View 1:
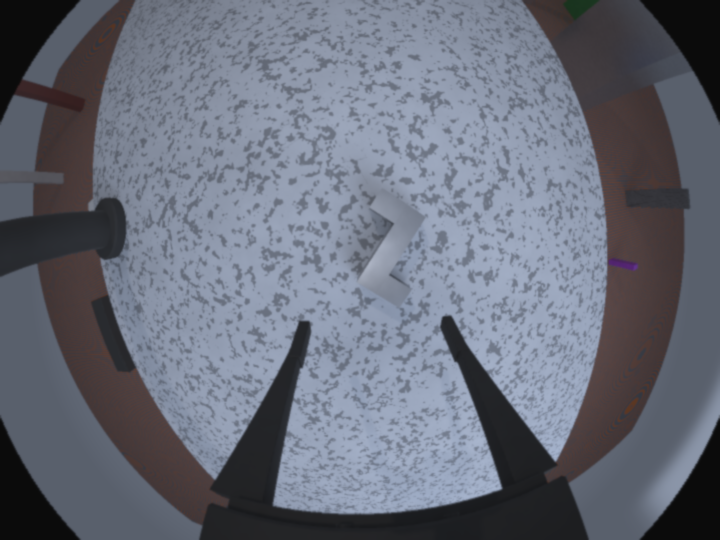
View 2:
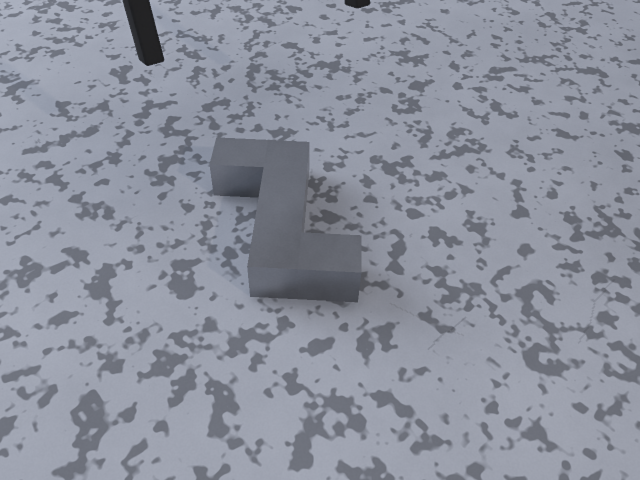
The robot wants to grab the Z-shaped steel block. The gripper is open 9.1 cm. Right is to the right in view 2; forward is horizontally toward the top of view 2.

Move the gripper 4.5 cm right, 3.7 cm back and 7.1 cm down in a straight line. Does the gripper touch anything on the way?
Yes
